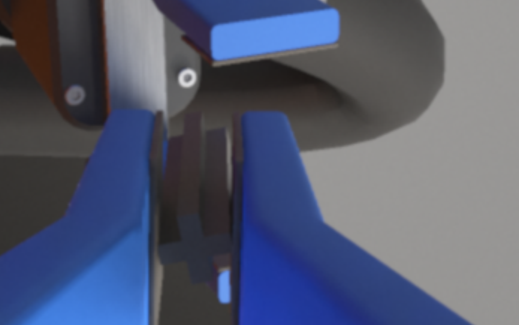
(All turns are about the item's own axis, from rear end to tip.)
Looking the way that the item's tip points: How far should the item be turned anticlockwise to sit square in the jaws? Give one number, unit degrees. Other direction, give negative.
-12
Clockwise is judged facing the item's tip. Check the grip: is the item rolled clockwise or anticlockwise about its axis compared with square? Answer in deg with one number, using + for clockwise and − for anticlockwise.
12
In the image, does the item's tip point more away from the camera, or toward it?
away
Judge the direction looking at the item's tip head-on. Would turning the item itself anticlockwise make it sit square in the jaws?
yes
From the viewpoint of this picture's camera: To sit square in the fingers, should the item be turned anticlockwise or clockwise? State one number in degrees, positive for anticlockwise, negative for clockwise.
-12
